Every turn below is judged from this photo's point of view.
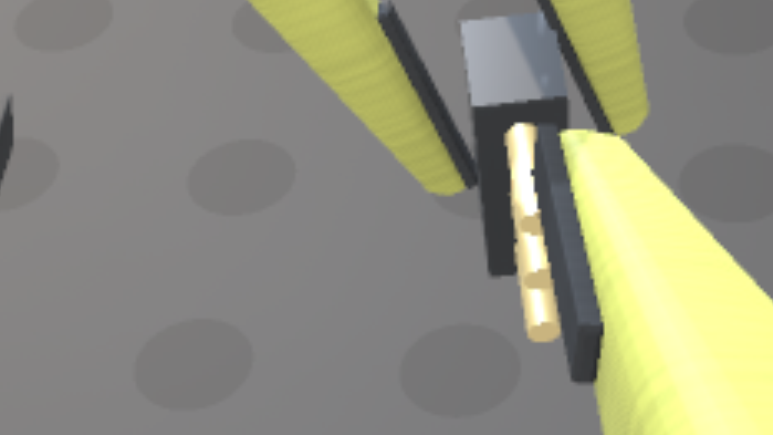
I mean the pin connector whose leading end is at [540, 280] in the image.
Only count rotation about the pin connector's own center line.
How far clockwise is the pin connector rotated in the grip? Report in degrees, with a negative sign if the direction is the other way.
19
